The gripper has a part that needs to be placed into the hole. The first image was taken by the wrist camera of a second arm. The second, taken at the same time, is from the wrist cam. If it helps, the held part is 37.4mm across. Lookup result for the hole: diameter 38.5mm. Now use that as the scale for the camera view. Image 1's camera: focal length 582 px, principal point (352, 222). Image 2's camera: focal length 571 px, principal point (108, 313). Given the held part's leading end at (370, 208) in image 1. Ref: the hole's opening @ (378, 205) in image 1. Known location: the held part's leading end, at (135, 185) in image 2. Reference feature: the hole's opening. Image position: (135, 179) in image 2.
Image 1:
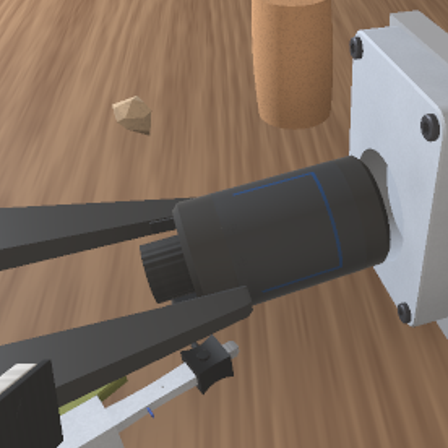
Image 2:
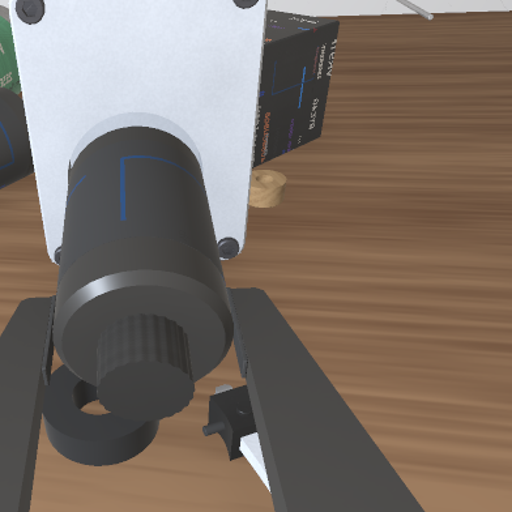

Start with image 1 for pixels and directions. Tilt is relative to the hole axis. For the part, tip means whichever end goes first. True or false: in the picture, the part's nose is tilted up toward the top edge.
True

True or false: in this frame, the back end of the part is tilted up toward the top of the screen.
False

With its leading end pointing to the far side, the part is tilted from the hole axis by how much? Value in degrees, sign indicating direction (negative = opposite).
-3.5

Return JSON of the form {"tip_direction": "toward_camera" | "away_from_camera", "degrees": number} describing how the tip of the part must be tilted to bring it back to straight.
{"tip_direction": "away_from_camera", "degrees": 3.5}
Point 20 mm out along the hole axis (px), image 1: (322, 217)
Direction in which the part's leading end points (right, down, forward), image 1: [0.93, -0.28, 0.24]
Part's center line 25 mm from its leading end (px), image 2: (137, 239)
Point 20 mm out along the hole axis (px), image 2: (136, 214)
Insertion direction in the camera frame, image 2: [0.02, -0.63, 0.78]
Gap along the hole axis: 3 mm
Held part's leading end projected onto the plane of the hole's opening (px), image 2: (135, 180)
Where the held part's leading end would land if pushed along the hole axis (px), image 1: (378, 206)
